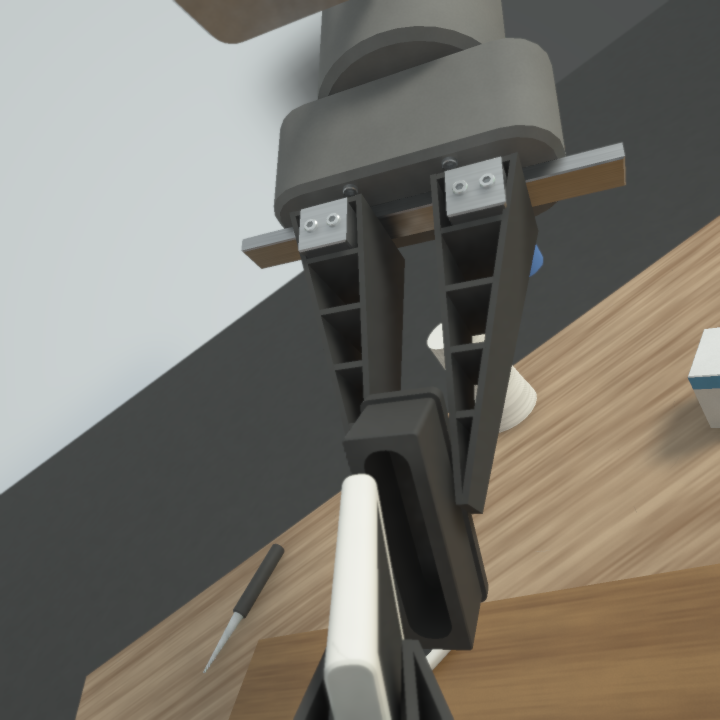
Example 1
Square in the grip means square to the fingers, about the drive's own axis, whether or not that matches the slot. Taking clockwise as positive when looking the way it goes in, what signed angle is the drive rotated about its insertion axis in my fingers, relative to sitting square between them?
-9°
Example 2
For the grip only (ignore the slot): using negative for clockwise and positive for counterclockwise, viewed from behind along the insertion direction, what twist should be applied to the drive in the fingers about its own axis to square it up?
-9°
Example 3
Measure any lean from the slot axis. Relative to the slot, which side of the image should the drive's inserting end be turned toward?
Right
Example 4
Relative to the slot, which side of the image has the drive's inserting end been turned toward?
Left
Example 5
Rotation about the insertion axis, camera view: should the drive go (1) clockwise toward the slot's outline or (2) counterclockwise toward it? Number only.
2
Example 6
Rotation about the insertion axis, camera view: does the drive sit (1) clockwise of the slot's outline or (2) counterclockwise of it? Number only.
1
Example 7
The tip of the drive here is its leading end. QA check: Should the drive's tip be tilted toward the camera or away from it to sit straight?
The tip should be tilted 6° toward the camera.
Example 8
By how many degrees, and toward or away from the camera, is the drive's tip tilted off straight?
6 degrees, away from the camera.
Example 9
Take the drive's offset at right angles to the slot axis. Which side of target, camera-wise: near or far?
Far.
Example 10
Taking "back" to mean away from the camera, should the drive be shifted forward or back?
forward
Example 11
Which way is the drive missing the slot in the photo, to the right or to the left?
It's missing it to the left.
